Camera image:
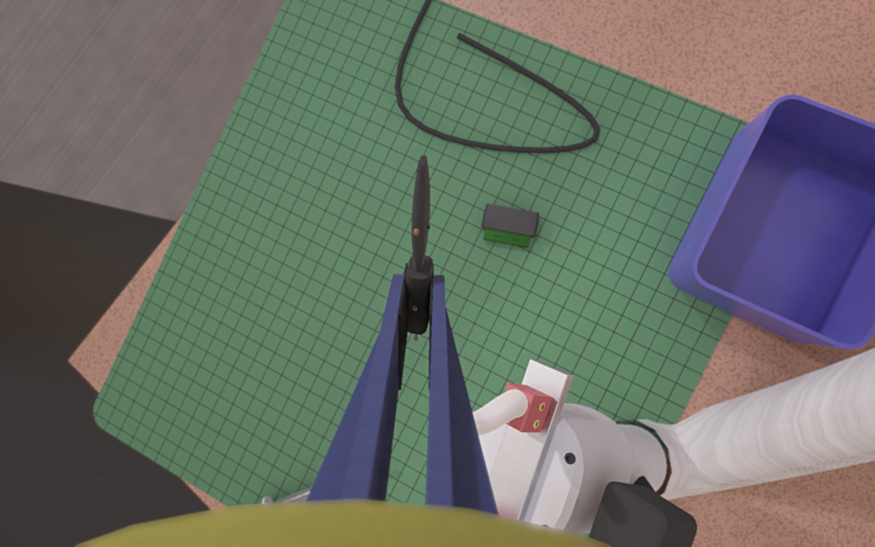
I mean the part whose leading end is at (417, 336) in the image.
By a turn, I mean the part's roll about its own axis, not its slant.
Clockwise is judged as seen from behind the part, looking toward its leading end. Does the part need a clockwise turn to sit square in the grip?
No
